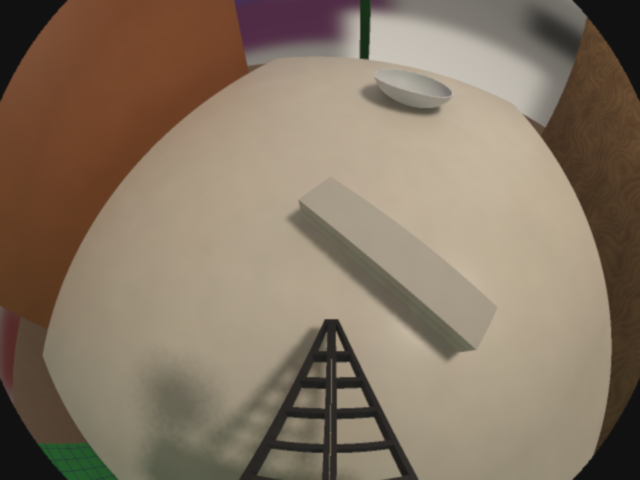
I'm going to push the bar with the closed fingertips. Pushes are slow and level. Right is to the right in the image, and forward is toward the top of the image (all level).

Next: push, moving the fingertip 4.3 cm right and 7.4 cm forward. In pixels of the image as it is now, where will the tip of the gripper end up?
(387, 214)

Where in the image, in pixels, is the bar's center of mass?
(396, 259)

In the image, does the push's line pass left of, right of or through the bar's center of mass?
Left of it

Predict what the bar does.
It slides, and turns clockwise by about 30° (seen from above).

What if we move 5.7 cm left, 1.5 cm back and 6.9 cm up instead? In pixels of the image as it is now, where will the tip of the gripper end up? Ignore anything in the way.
(147, 319)

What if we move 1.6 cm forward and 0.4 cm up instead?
(331, 294)

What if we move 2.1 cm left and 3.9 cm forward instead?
(297, 261)
